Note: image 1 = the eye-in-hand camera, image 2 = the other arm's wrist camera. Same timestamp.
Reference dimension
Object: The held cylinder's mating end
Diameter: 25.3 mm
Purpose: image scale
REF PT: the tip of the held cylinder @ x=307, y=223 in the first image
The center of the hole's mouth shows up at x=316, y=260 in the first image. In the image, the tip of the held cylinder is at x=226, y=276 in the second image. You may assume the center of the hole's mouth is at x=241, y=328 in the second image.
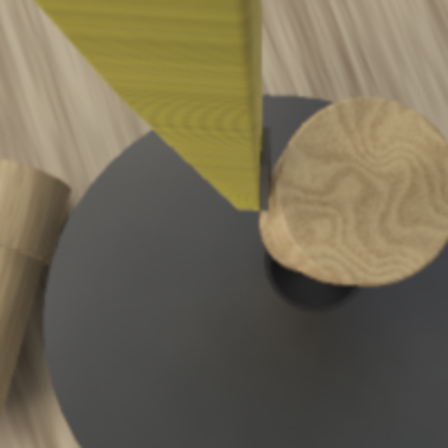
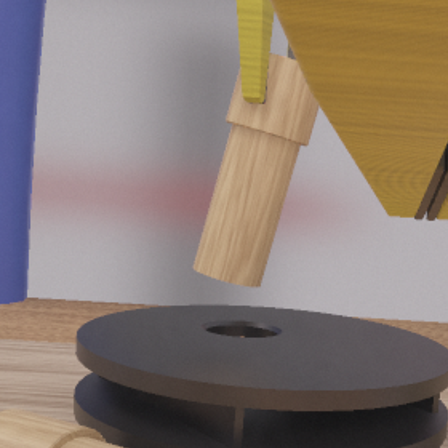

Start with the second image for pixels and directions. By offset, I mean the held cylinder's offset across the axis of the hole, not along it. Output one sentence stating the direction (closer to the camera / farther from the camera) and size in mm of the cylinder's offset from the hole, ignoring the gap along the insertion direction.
The cylinder is 1.1 mm closer to the camera.
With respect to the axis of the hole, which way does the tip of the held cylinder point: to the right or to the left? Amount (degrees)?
left, 12 degrees
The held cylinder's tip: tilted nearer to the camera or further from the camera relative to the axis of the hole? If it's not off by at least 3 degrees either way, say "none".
none
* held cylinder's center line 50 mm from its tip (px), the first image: x=339, y=207
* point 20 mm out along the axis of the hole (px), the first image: x=321, y=245
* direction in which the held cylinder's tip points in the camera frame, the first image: [-0.11, -0.02, 0.99]
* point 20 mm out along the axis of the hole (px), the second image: x=245, y=275
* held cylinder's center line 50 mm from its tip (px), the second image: x=264, y=143
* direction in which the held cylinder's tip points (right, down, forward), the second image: [-0.29, 0.95, 0.13]
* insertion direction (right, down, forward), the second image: [-0.09, 0.98, 0.16]
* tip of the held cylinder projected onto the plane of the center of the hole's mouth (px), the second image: x=223, y=328
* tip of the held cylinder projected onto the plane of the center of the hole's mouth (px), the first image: x=304, y=240
